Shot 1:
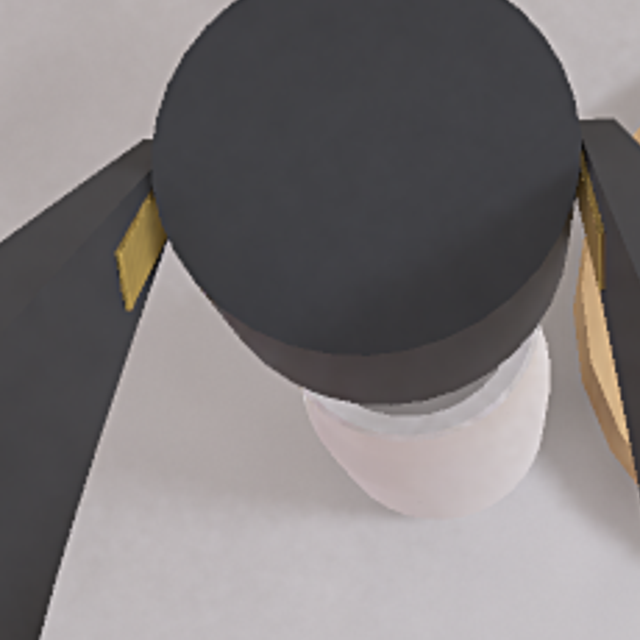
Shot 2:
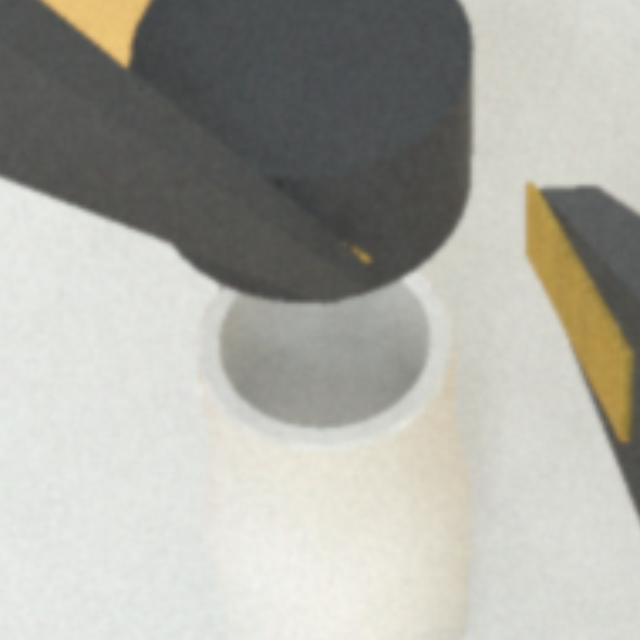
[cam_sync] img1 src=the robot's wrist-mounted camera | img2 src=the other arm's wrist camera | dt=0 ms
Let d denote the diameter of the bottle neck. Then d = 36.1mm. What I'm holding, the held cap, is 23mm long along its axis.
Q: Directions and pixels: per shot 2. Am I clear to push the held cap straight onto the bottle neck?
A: Yes. It's lined up and straight, so guide it straight on.
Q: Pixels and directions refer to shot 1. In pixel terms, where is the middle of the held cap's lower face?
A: (384, 224)
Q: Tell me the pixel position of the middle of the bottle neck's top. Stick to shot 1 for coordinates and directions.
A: (406, 308)
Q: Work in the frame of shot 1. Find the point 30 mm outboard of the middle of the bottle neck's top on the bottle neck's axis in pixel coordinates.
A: (387, 237)
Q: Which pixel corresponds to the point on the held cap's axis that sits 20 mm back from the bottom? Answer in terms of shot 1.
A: (366, 154)
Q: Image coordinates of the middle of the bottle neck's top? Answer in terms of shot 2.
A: (324, 338)
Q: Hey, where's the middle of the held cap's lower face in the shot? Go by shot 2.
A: (311, 176)
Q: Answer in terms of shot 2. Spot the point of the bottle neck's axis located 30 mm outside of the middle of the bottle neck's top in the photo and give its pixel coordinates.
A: (313, 199)
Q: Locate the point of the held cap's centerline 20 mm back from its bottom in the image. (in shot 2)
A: (302, 65)
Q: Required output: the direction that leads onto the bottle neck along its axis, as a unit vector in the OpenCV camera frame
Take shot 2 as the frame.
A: [0.03, 0.67, 0.74]
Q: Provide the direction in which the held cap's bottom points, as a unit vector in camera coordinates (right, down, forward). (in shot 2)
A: [0.03, 0.67, 0.74]
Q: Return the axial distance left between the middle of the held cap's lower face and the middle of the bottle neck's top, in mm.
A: 34.6 mm
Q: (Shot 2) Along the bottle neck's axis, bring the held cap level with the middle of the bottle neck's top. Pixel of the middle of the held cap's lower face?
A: (324, 339)
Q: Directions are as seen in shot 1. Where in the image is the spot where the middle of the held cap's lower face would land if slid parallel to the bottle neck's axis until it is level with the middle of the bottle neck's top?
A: (407, 308)
